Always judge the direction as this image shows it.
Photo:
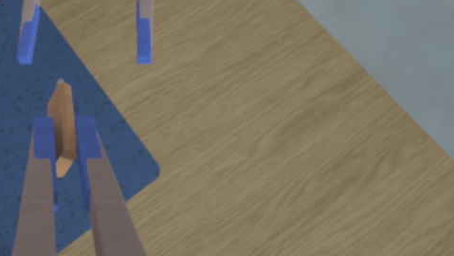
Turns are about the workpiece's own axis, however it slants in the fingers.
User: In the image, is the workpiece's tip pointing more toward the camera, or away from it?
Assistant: Away
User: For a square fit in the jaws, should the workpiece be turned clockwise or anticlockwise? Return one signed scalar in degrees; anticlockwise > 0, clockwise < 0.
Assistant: 22.8
